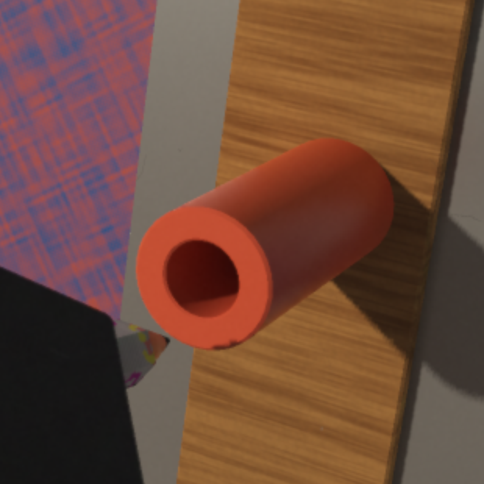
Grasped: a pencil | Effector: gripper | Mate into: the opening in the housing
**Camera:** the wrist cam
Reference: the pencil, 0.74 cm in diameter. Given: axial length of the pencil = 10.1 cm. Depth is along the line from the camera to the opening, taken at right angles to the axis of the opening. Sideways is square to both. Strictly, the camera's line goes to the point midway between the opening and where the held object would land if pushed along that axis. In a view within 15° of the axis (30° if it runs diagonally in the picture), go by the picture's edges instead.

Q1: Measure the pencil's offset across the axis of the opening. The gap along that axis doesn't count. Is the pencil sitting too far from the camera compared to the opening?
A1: Yes

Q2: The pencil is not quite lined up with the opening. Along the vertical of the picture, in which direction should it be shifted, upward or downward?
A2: Upward

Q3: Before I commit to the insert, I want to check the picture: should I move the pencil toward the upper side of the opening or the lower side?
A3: Move it toward the upper side in the picture.

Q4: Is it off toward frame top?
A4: No

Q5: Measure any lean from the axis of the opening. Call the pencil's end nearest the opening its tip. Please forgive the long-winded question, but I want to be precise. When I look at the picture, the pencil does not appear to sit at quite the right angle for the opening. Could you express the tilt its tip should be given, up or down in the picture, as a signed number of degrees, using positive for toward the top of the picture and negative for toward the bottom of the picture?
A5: +8°
